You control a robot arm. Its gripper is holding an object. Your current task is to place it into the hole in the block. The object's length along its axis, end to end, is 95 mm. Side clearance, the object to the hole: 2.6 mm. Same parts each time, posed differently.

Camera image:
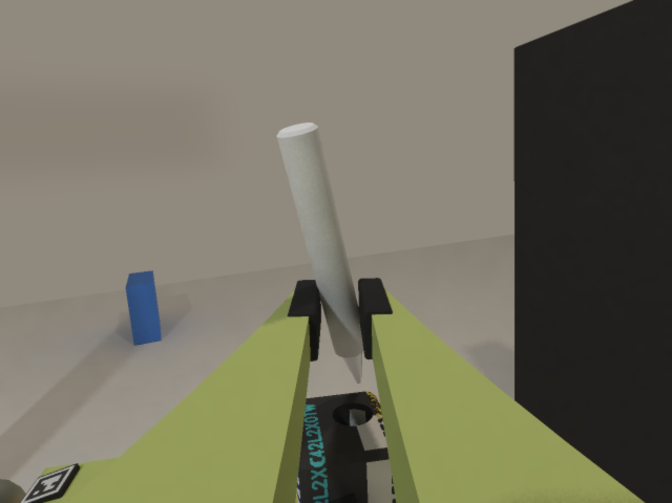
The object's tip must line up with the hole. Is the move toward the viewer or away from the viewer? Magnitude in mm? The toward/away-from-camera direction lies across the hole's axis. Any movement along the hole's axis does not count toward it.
toward, 14 mm
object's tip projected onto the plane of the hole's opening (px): (359, 392)
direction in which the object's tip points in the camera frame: [0.20, 0.87, 0.45]

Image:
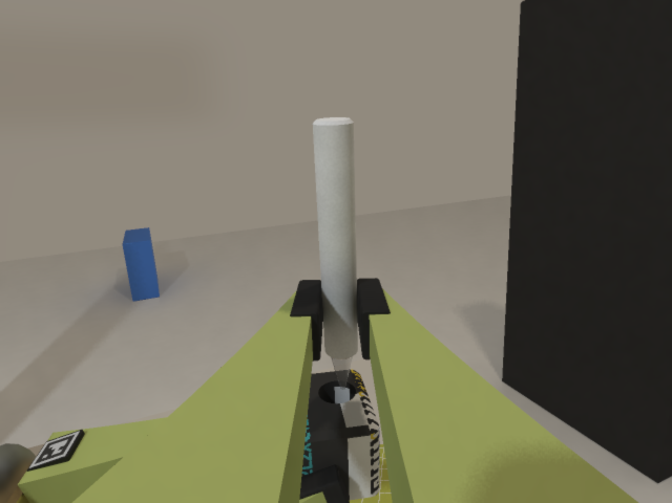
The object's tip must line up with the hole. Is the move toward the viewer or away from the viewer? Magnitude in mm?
0 mm
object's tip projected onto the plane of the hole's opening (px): (342, 391)
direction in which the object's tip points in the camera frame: [0.04, 0.92, 0.38]

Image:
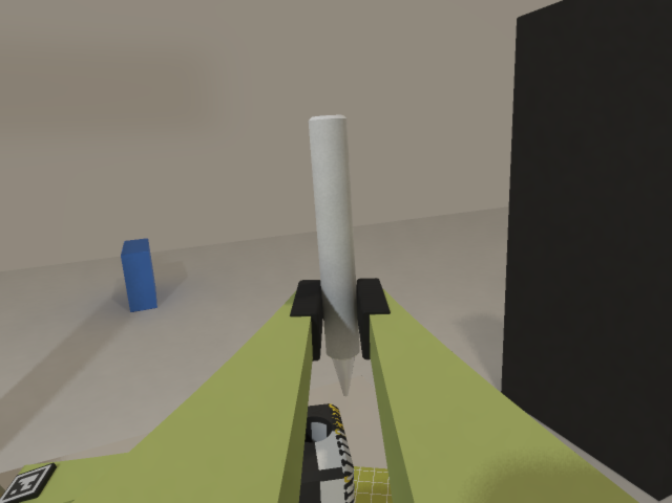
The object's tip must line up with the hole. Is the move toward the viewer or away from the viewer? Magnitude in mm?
toward, 2 mm
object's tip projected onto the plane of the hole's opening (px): (346, 422)
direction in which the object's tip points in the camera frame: [0.06, 0.97, 0.24]

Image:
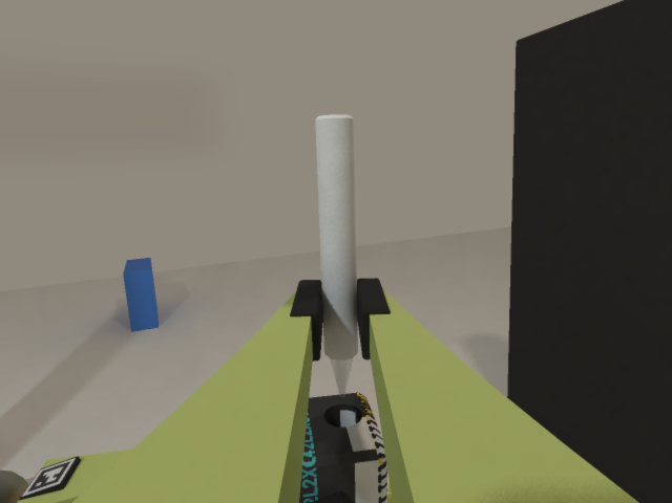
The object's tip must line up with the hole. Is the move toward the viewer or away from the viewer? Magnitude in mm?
0 mm
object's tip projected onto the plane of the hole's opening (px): (343, 415)
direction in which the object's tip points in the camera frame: [0.03, 0.97, 0.23]

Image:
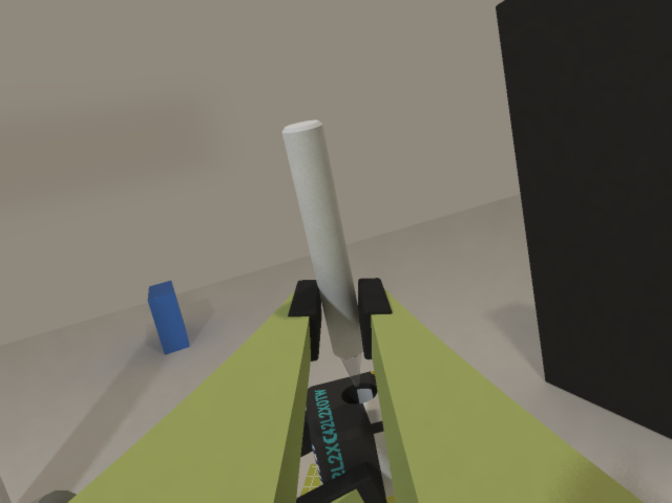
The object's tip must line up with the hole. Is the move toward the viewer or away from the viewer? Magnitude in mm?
away, 3 mm
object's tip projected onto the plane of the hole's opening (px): (359, 397)
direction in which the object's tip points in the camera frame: [0.18, 0.89, 0.41]

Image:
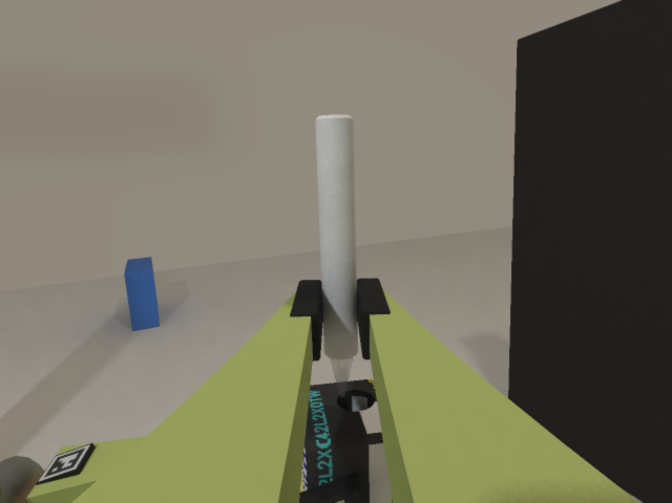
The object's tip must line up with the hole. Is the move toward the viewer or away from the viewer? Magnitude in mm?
away, 4 mm
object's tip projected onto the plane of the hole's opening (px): (342, 406)
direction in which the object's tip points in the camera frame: [0.03, 0.97, 0.23]

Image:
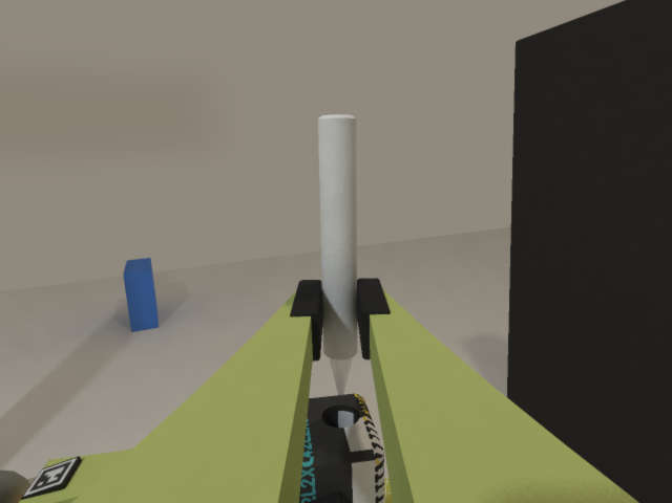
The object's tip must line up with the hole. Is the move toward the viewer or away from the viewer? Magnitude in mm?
away, 2 mm
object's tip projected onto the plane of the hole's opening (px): (341, 418)
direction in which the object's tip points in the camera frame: [0.02, 0.97, 0.23]

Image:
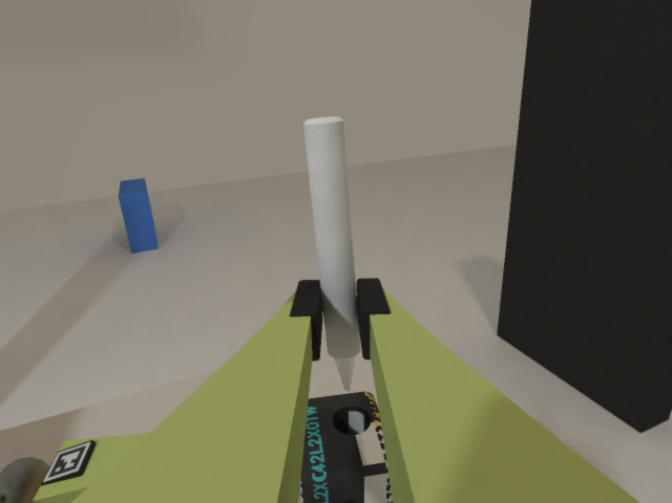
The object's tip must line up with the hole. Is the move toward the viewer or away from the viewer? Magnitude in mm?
toward, 5 mm
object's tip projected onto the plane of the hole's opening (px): (347, 410)
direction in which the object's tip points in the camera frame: [0.08, 0.94, 0.34]
